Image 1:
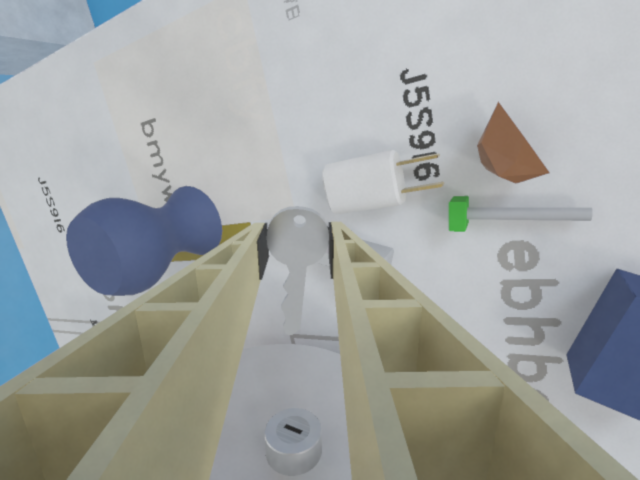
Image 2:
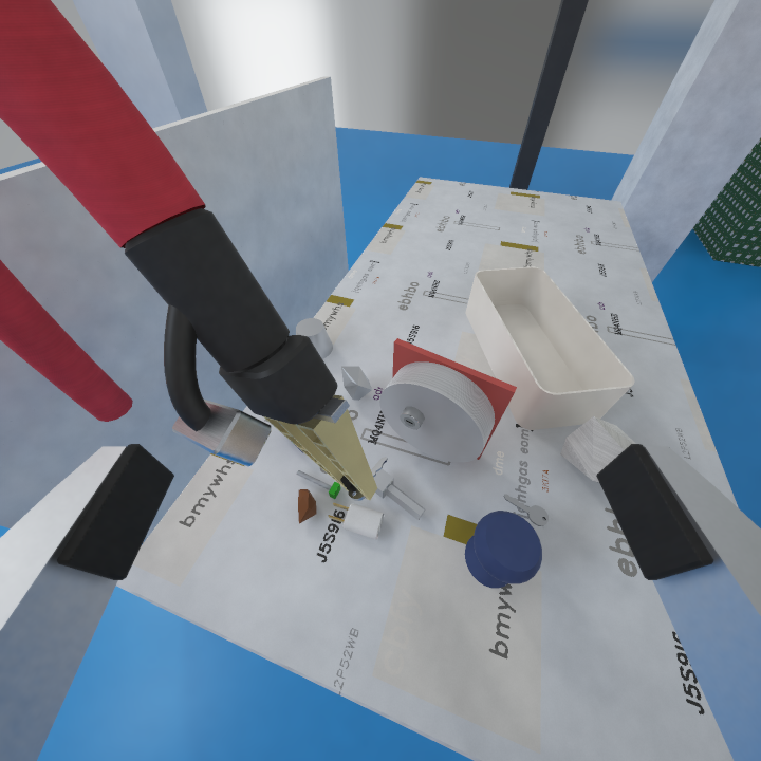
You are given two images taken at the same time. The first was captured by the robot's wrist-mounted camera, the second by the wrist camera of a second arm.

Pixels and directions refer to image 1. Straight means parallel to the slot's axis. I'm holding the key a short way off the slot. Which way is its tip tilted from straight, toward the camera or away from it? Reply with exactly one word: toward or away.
away

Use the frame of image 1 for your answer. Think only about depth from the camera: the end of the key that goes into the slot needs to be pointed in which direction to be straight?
Toward the camera

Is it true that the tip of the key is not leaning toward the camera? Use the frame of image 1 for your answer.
Yes

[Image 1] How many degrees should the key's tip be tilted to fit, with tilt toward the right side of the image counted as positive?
6°

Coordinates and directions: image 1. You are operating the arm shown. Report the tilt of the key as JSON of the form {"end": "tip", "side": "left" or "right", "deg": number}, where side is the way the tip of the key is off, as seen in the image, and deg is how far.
{"end": "tip", "side": "left", "deg": 6}

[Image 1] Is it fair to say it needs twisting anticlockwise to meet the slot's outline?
No

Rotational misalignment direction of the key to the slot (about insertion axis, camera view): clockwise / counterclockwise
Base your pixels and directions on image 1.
counterclockwise

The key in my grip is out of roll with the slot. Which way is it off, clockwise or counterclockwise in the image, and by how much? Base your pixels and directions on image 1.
Counterclockwise, by 27°.
